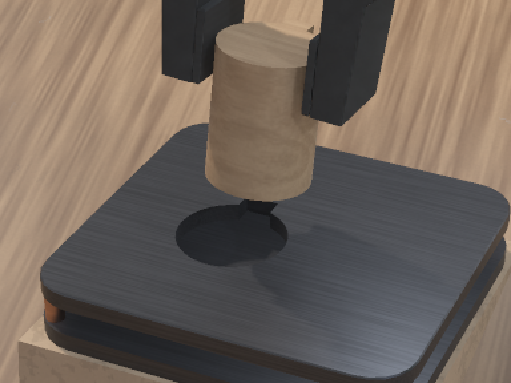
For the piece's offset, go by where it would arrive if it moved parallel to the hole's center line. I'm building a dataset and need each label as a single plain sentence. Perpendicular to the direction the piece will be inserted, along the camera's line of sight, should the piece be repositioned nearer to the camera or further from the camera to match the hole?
It should be repositioned further from the camera.
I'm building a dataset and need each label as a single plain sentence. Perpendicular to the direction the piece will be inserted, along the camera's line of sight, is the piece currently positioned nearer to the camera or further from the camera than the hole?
It is positioned nearer to the camera.
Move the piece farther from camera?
Yes
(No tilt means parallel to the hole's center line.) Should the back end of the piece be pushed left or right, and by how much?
Left, 5°
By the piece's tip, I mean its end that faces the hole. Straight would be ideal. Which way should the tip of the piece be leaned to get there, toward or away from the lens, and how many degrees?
Away from the lens, 3°
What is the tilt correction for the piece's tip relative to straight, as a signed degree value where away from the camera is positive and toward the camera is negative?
+3°
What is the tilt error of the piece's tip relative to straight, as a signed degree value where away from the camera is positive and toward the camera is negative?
-3°
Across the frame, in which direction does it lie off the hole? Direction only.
right
